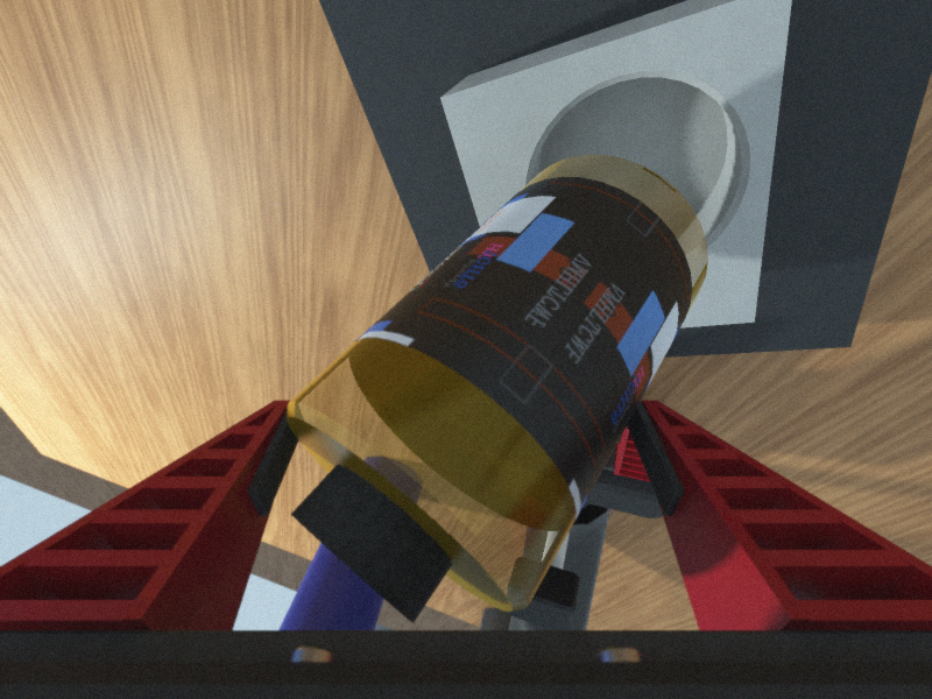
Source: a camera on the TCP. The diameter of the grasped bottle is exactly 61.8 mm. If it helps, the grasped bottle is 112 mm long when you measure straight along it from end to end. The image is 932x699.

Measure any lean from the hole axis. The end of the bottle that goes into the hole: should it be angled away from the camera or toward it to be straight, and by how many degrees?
Away from the camera, 5°
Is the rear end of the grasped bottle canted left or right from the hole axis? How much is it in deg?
Left, 23°
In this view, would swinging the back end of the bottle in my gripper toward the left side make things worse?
Yes
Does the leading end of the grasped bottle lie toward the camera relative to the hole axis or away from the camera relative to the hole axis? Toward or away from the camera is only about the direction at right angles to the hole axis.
Away
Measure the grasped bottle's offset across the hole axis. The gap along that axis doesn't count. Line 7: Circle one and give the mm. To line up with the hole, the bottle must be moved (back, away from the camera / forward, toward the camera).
Forward, toward the camera, 5.9 mm
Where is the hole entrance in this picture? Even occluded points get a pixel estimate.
[628, 192]
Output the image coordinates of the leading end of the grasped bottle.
[602, 249]
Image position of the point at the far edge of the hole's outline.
[626, 276]
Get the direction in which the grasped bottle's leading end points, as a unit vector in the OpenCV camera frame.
[0.58, -0.66, 0.48]
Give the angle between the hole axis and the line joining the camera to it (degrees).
22°
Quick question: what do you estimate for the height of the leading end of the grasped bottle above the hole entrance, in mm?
29.0 mm
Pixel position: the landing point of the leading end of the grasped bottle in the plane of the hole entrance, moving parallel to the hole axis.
[604, 211]
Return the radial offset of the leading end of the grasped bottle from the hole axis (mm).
10.0 mm
